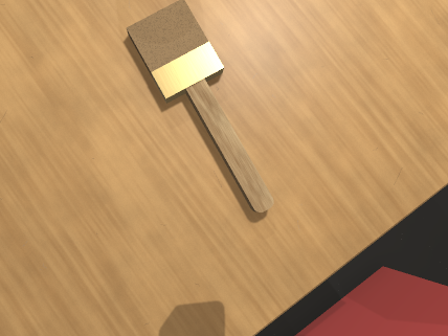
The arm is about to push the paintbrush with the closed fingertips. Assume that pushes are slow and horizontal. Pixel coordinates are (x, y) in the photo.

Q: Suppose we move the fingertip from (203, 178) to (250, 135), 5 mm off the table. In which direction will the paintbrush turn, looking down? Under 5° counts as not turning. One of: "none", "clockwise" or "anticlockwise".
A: anticlockwise
